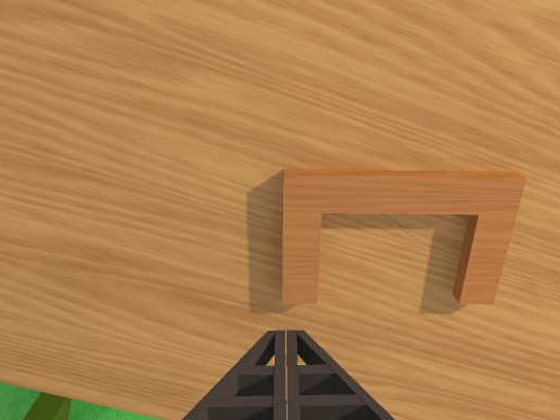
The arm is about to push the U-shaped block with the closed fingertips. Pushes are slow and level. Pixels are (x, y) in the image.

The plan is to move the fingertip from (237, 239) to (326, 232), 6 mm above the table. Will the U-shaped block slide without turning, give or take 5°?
Yes.
